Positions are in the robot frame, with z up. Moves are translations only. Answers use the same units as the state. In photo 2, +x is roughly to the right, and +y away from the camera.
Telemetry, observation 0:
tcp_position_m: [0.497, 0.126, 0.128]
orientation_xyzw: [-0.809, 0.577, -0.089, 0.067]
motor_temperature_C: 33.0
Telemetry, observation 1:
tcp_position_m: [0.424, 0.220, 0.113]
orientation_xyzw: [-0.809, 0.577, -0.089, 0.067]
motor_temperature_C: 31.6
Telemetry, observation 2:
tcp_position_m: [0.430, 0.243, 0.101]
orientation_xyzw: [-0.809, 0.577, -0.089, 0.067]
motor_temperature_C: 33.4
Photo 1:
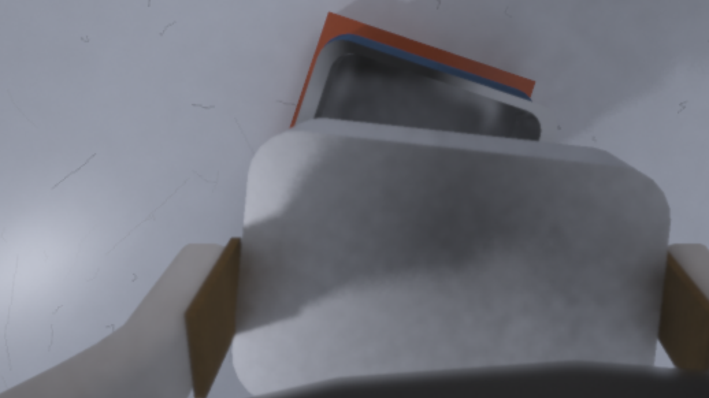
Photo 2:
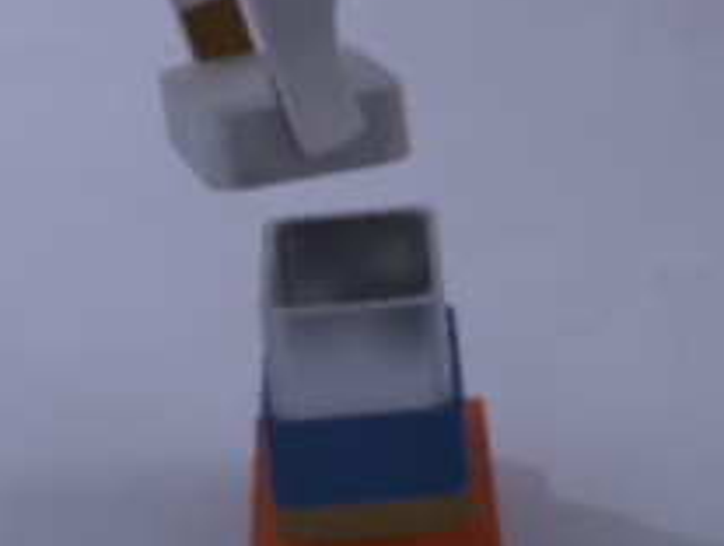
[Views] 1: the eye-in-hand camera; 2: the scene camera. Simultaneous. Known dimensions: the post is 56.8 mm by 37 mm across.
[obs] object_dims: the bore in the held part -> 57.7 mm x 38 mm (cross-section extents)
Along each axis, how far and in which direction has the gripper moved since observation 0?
[-0.067, 0.117, -0.027]
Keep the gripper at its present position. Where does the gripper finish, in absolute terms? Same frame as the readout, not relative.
[0.430, 0.243, 0.101]
